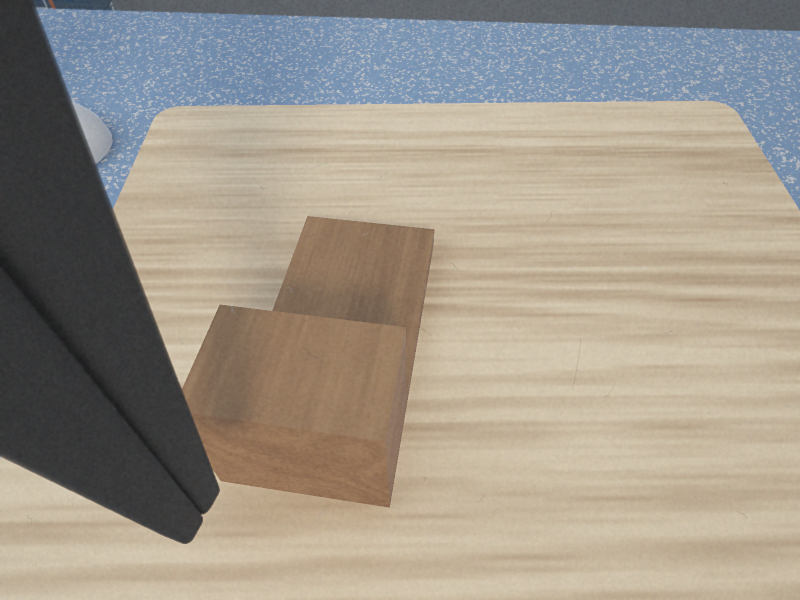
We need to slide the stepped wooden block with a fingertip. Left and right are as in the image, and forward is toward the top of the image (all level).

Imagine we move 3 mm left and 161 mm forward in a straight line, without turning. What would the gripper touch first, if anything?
Nothing
